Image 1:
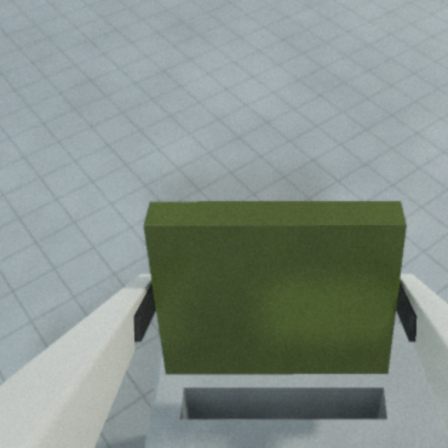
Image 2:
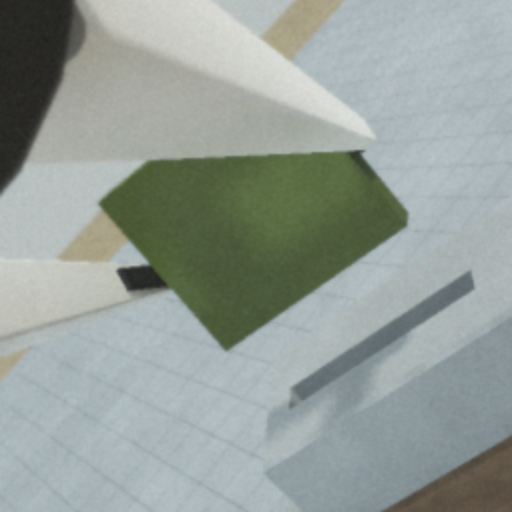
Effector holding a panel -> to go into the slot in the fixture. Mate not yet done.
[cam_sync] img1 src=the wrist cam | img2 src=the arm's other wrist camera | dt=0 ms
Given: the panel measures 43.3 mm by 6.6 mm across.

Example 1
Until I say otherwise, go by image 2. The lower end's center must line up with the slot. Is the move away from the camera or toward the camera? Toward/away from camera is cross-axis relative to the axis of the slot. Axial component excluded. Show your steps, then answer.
Image 2: lower end at [316, 284], slot at [378, 340]
Image 1: lower end at [277, 361], slot at [283, 403]
Let g be the gap along the axis, d the offset away from image 2's camera, and s the offset to the right in image 2
s ≈ -1.2 mm
In image 2 it looks 15.4 mm out along the axis: 0.89 g + 0.46 d = 15.4
In image 1 it looks 7.8 mm out along the axis: 0.45 g + 0.83 d + 0.33 s = 7.8
Solving: g = 16.9 mm, d = 0.7 mm
Answer: toward
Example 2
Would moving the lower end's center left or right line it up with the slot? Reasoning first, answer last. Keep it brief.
Lower end at [316, 284], slot at [378, 340]
Gap along the axis ≈ 16.9 mm
Pushed straight in, it lands at [372, 343]
Its miss has a component of 6.1 px left
Scale that way ≈ 5.24 px/mm
Offset = 6.1 / 5.24 = 1.2 mm
Answer: right
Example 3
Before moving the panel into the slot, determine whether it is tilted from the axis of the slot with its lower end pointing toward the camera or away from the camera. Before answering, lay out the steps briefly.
If it were straight, the panel would be seen about 67° from end-on
It's seen about 76° from end-on
Its rear end leans 76 - 67 = 9° away from the camera, so its lower end points toward the camera
Answer: toward
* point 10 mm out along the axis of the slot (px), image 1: [283, 379]
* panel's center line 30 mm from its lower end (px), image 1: [275, 246]
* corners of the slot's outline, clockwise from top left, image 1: [183, 387], [383, 387], [387, 419], [179, 419]
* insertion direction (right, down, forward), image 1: [0.00, 0.73, 0.69]
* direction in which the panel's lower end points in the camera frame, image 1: [0.00, 0.83, 0.55]
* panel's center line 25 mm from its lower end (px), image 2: [230, 182]
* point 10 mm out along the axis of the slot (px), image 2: [344, 306]
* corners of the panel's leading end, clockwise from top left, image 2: [233, 337], [409, 213], [408, 226], [226, 352]
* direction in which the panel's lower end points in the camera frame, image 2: [0.64, 0.76, 0.15]
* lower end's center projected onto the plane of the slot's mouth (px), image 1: [277, 402]
